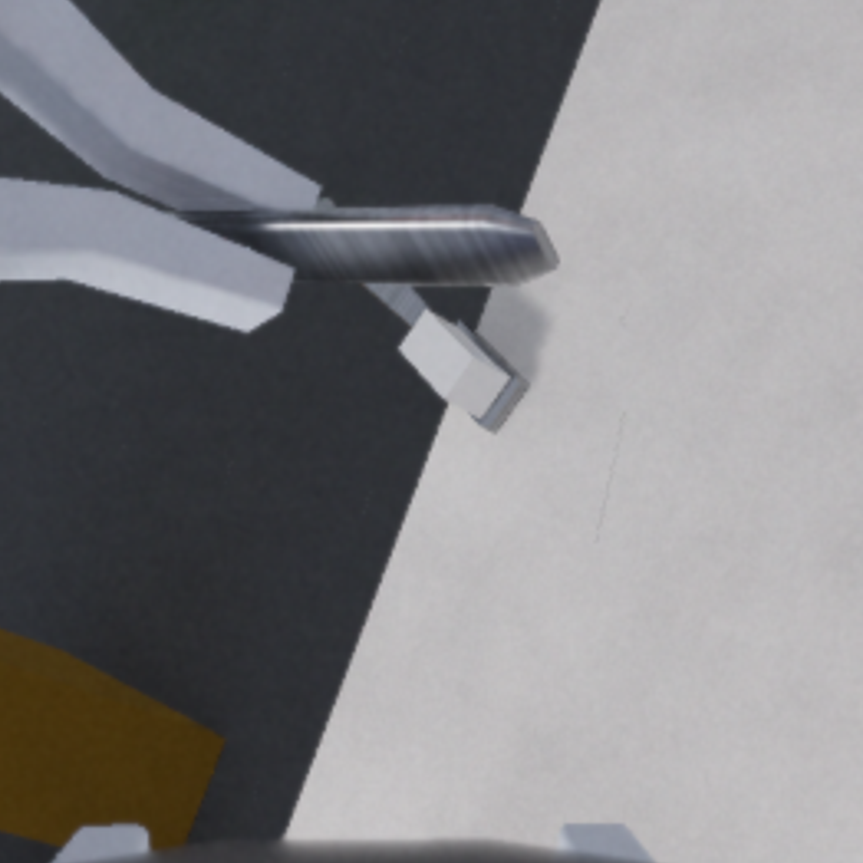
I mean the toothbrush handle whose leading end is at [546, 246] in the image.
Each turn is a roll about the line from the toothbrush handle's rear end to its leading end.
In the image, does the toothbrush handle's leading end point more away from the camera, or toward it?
toward
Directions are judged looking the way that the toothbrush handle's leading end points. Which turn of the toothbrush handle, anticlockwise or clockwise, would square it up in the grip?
clockwise
